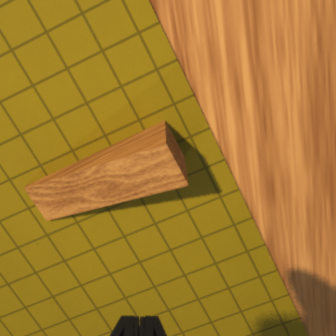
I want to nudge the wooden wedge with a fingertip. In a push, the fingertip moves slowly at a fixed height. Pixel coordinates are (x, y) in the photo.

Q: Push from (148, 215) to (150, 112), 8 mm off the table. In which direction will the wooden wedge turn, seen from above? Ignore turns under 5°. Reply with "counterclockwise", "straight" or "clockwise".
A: counterclockwise
